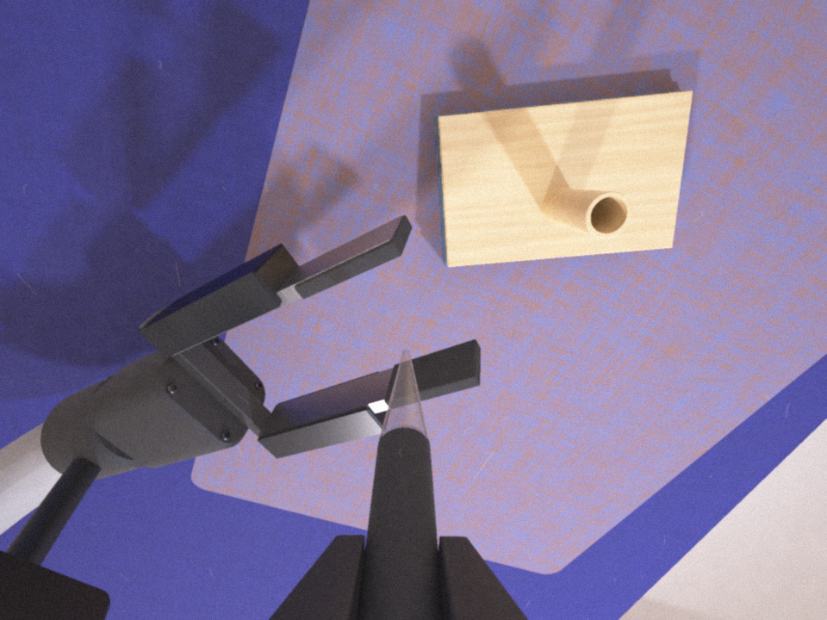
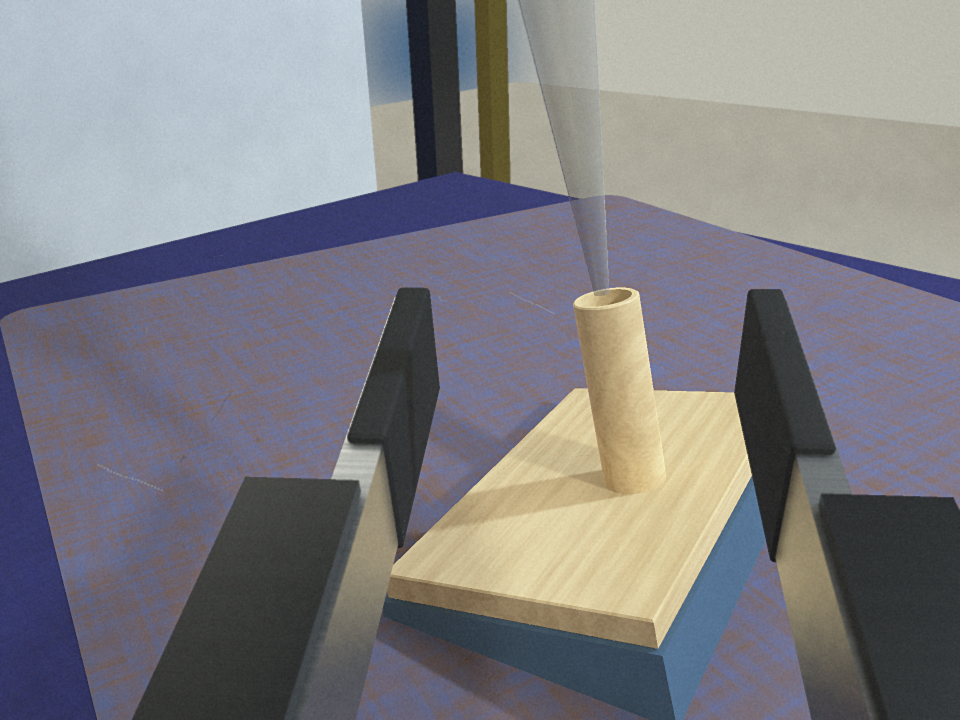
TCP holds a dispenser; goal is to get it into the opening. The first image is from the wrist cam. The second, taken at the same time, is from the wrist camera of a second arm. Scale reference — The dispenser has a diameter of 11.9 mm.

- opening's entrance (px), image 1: (608, 215)
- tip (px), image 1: (406, 352)
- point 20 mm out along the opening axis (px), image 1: (637, 220)
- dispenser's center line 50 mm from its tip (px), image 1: (404, 447)
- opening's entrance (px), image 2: (605, 297)
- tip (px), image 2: (601, 293)
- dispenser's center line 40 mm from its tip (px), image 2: (561, 29)
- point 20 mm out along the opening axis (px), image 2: (593, 222)
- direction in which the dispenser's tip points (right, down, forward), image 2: [0.19, 0.93, 0.31]
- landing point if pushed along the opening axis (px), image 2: (626, 445)
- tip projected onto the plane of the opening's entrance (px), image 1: (408, 324)
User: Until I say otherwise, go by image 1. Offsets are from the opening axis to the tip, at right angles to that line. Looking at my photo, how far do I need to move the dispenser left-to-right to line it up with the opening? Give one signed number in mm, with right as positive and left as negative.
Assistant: +76.0 mm
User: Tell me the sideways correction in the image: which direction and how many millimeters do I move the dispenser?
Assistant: Right, 76.0 mm
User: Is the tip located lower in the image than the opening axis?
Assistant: yes
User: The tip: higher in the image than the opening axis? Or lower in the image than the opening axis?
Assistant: lower
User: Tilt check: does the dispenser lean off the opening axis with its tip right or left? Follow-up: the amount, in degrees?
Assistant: left, 1°
